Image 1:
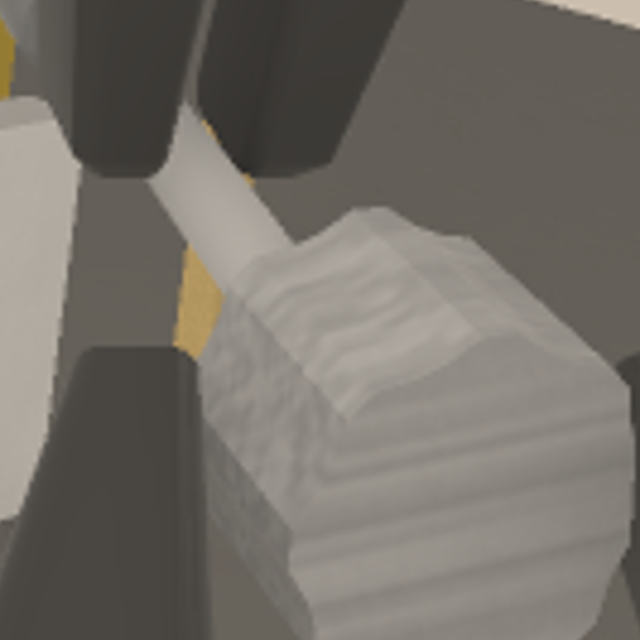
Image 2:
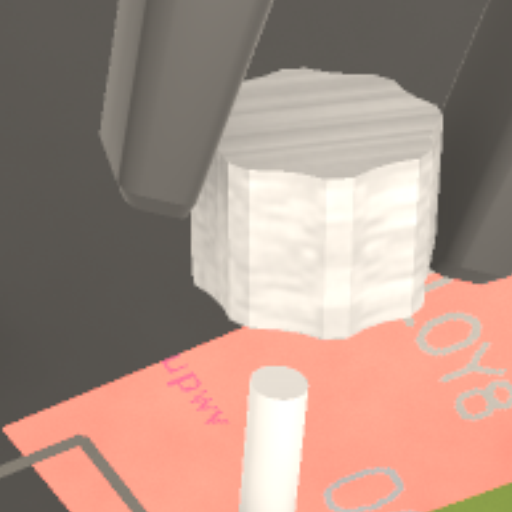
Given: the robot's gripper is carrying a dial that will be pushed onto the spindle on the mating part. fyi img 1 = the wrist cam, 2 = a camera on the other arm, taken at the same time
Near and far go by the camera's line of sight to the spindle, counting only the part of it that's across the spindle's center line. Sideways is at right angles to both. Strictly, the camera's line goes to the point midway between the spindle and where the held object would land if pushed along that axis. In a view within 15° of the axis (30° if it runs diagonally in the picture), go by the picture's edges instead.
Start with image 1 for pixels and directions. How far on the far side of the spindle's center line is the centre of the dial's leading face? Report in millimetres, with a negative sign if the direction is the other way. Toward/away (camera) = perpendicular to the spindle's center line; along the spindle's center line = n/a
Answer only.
-2.6

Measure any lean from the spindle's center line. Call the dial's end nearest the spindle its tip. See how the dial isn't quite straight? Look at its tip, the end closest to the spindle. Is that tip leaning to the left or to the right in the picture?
Left

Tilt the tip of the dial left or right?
Right
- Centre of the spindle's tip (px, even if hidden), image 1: (282, 302)
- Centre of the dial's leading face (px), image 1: (345, 378)
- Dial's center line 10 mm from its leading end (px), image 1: (434, 478)
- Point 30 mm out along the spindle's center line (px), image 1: (502, 609)
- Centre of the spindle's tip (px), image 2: (279, 382)
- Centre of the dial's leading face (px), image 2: (312, 272)
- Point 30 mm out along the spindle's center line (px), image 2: (309, 69)
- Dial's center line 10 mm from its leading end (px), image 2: (314, 166)
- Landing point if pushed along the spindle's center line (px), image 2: (298, 398)
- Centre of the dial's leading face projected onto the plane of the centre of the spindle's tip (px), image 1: (265, 266)
